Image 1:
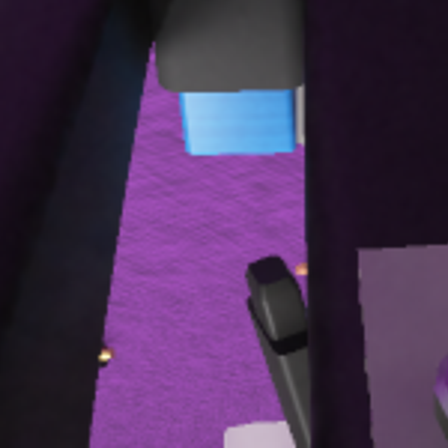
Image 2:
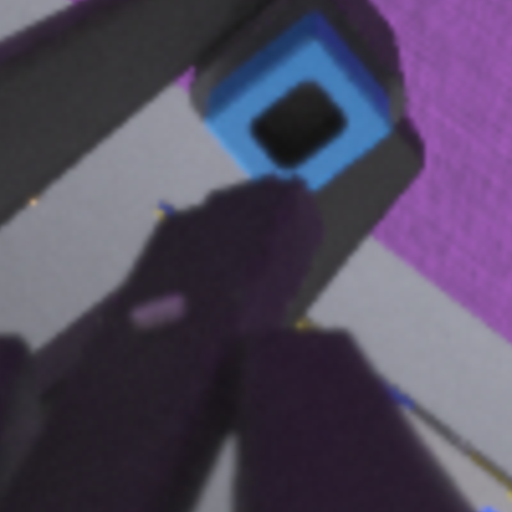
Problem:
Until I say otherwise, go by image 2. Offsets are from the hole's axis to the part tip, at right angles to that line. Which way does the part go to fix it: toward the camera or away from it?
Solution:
Toward the camera, 1.1 mm.

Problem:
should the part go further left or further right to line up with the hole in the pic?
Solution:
further right

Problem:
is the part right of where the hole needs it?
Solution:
no

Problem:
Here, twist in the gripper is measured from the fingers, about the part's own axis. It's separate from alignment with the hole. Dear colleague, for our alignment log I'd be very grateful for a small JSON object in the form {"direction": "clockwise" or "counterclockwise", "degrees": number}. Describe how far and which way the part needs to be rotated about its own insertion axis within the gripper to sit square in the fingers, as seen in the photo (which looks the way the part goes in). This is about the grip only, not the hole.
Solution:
{"direction": "clockwise", "degrees": 18}

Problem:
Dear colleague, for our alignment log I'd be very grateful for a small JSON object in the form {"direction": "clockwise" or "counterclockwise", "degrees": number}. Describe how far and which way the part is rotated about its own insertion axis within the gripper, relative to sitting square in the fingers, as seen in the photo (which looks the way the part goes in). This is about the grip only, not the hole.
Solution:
{"direction": "counterclockwise", "degrees": 18}

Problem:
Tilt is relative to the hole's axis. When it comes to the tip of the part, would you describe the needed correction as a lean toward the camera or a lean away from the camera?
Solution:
Toward

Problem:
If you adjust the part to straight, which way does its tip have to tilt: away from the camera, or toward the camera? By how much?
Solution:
Toward the camera, 5 degrees

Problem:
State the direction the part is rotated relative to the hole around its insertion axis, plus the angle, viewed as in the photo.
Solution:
clockwise, 20°

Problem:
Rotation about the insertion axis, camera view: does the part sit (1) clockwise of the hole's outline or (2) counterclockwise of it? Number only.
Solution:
1

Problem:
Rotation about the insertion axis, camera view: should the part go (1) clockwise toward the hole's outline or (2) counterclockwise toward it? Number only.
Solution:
2

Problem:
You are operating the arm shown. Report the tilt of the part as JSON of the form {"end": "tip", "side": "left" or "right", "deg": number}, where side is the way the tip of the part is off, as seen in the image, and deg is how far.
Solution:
{"end": "tip", "side": "right", "deg": 7}

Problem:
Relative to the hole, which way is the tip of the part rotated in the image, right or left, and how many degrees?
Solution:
Right, 7 degrees
